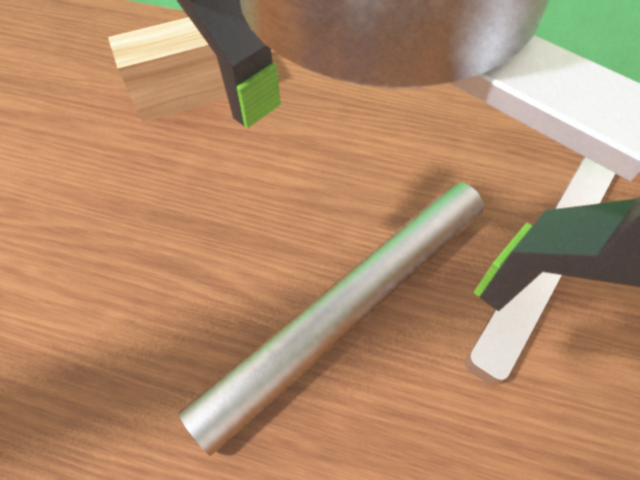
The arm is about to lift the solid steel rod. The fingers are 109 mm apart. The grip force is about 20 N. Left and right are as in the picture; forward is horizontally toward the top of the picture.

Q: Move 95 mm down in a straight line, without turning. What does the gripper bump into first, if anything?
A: Nothing
